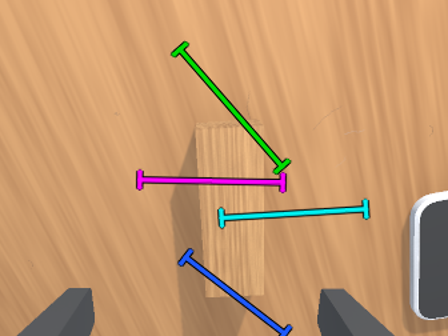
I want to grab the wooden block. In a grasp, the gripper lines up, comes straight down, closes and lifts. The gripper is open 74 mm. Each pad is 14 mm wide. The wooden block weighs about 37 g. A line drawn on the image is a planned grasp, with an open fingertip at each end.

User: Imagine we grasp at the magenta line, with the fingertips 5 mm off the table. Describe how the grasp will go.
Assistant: It's held firmly, and lifts cleanly.
